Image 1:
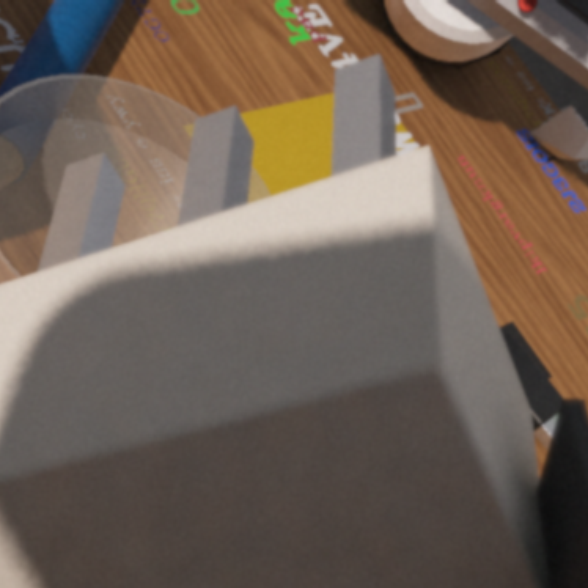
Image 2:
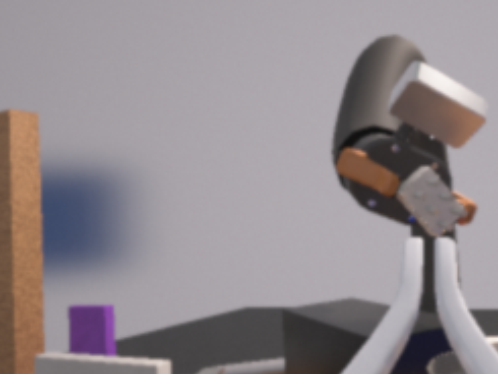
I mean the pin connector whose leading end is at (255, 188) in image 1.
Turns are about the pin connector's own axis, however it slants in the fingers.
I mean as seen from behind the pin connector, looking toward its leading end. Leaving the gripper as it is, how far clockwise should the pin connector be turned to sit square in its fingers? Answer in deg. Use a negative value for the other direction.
27
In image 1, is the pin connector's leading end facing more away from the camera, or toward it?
Away
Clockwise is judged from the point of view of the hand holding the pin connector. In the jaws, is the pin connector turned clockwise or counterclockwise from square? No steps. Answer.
Counterclockwise
